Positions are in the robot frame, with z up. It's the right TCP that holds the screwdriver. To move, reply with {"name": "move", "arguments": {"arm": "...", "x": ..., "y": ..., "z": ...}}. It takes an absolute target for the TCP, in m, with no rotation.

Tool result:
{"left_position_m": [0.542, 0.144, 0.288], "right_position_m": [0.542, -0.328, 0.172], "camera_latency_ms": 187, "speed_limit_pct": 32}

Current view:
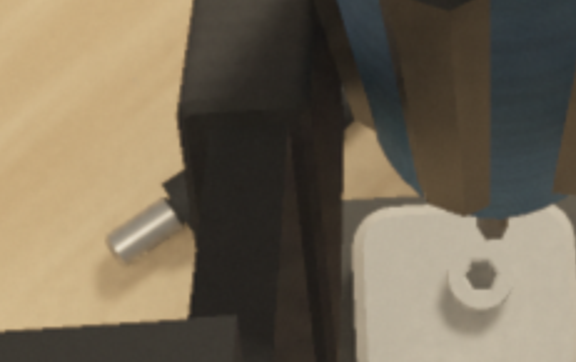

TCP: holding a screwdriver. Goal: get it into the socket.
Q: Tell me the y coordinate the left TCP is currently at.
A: 0.144
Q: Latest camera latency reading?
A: 187 ms
